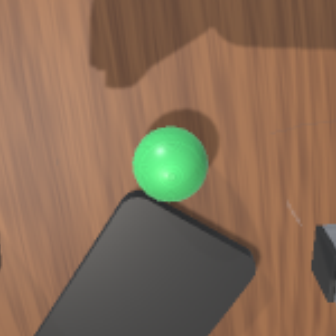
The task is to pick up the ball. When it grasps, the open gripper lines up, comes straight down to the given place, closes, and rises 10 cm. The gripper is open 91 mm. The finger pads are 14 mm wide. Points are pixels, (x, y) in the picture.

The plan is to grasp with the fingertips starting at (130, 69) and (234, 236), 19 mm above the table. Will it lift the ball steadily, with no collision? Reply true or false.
true
